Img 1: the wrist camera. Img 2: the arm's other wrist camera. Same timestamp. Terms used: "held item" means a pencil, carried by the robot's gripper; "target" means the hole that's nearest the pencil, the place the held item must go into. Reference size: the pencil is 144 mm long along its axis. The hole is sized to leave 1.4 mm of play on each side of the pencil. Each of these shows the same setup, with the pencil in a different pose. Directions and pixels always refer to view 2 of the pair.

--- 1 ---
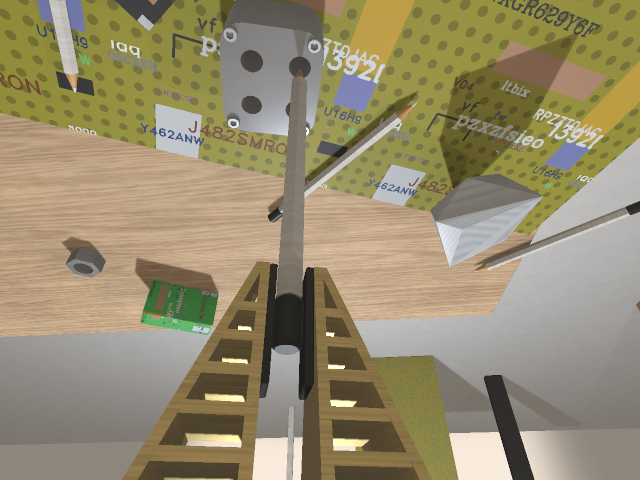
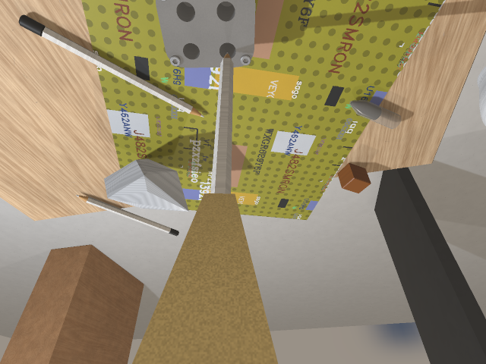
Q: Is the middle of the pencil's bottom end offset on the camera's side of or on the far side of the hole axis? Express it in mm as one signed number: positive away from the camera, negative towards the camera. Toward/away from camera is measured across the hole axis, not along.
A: 0.0

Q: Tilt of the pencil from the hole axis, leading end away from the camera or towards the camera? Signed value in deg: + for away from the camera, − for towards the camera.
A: 0.0
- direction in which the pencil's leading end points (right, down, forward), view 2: [-0.01, -0.77, 0.64]
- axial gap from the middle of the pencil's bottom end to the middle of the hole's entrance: 2.3 mm

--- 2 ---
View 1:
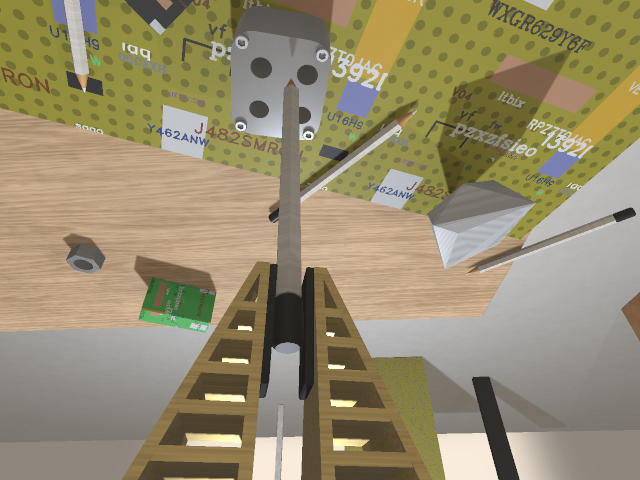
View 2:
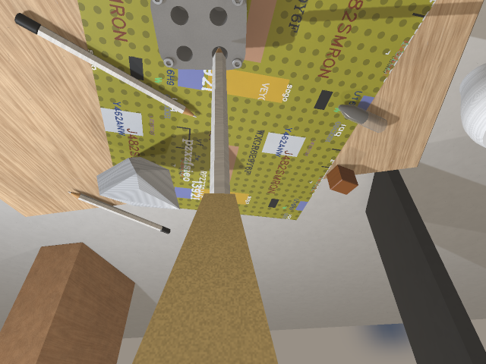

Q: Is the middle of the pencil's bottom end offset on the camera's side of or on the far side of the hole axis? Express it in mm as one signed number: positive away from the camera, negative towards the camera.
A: -8.1

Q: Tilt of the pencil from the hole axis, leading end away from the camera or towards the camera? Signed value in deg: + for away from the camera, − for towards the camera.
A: -1.2
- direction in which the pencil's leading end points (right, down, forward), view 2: [-0.05, -0.78, 0.62]
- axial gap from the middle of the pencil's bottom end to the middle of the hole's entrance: 7.0 mm

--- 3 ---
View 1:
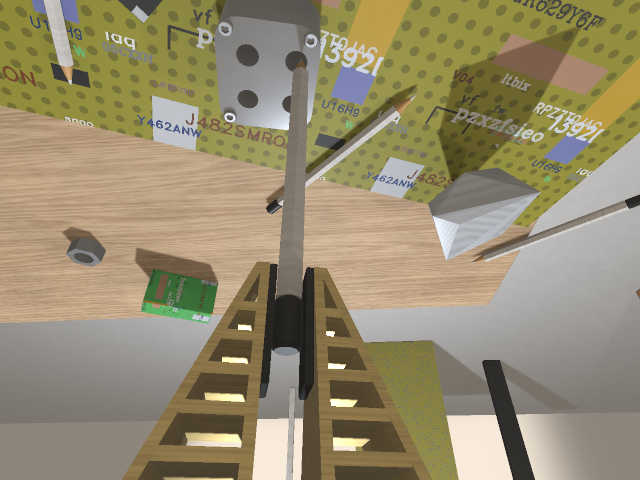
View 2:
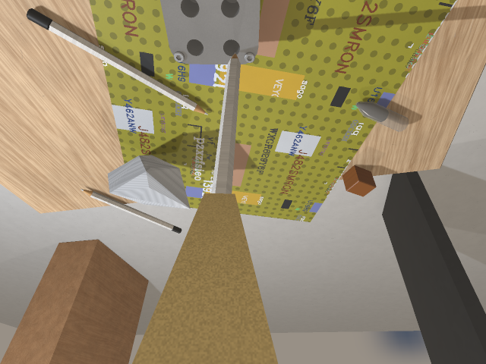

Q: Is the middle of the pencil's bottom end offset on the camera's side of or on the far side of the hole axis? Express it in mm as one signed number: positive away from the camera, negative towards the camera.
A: 1.9

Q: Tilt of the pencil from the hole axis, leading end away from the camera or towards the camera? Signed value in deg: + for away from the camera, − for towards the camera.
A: 0.0
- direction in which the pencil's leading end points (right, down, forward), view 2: [0.04, -0.77, 0.64]
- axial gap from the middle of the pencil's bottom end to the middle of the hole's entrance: 2.2 mm

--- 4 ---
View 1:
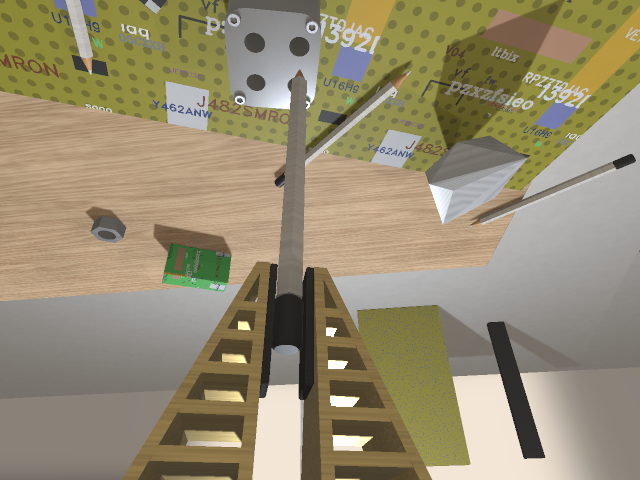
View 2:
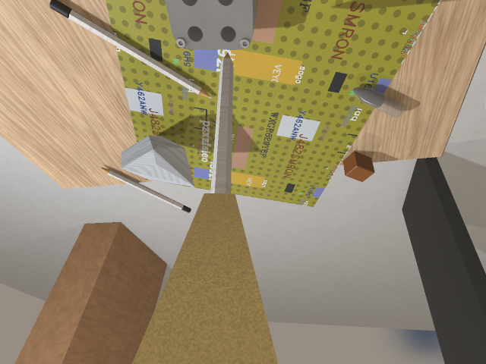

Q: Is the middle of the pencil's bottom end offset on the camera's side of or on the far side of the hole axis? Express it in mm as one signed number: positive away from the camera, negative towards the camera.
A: -0.9

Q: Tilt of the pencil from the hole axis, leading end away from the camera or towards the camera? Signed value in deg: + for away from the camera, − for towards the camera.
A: 3.7
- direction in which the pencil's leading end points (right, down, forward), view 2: [-0.01, -0.77, 0.64]
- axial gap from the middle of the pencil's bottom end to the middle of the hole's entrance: 25.3 mm

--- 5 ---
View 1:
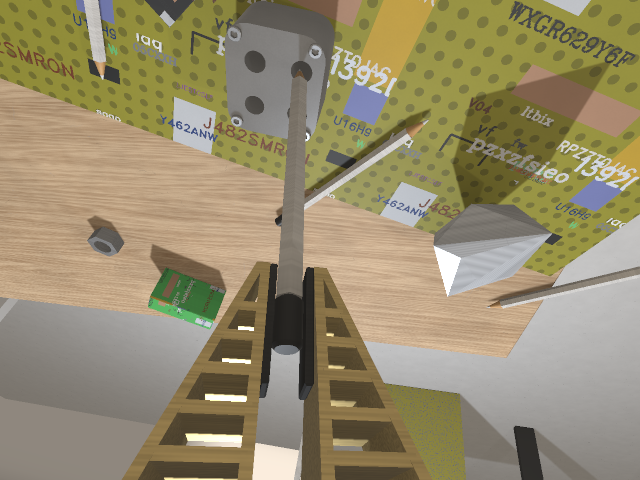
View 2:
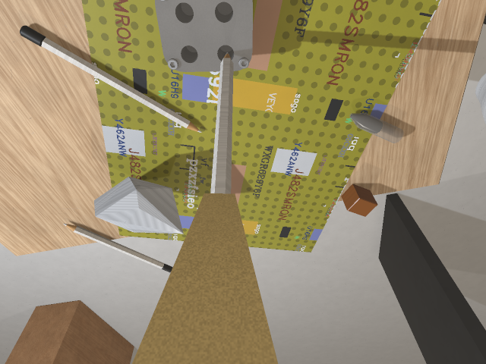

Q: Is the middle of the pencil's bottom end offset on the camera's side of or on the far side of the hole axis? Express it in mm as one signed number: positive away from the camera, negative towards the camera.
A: -1.0

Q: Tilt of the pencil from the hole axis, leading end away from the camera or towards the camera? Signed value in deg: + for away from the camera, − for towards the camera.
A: -10.4
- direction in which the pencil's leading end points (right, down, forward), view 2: [-0.01, -0.77, 0.64]
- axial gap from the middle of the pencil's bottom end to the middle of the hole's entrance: 0.7 mm
